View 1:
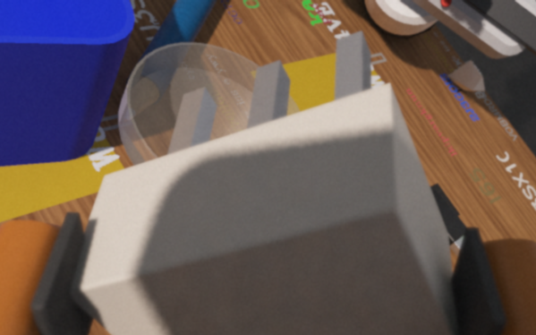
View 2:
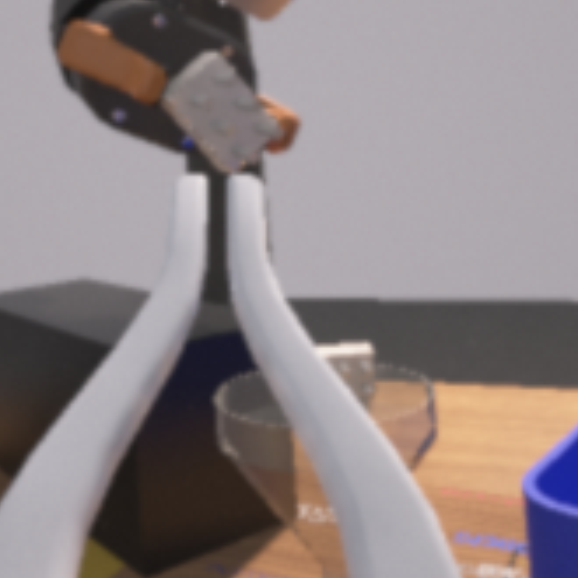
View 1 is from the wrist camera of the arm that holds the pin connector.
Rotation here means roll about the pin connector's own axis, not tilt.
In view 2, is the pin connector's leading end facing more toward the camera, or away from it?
toward
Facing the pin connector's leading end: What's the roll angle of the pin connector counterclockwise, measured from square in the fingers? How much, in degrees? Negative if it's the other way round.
-27
